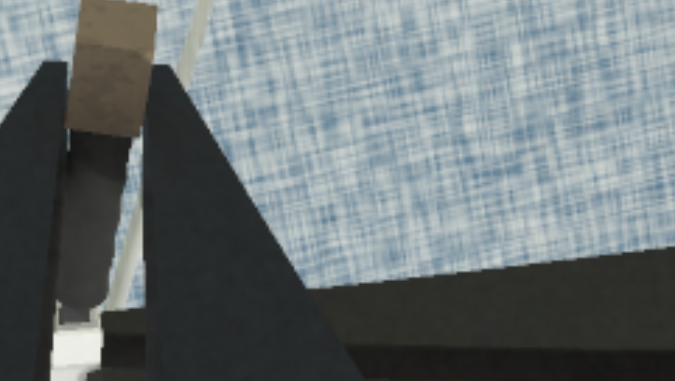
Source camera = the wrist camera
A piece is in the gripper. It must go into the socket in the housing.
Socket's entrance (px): [74, 314]
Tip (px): [74, 316]
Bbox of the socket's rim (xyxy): [57, 304, 90, 324]
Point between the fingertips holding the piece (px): [105, 117]
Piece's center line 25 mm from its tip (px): [93, 185]
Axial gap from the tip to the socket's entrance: 0.13 cm
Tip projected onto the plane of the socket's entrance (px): [74, 322]
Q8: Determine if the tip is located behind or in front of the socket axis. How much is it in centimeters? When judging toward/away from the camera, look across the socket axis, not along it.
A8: In front, 0.11 cm
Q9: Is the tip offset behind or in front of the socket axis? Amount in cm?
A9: In front, 0.11 cm
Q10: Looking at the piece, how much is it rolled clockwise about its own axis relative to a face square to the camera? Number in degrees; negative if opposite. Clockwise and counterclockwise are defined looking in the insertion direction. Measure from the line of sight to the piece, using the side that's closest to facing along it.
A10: -1.8
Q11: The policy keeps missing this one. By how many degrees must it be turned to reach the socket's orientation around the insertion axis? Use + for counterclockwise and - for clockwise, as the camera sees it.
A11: 11.2°
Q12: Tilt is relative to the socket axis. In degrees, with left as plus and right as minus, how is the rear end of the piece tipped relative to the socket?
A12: -4.7°
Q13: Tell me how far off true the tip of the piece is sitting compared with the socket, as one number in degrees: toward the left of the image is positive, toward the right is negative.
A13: 4.7°
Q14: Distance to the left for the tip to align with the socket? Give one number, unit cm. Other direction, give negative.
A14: 0.00
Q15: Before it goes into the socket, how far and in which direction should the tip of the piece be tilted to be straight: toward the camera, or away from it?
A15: 2.3° away from the camera
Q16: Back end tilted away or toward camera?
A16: away
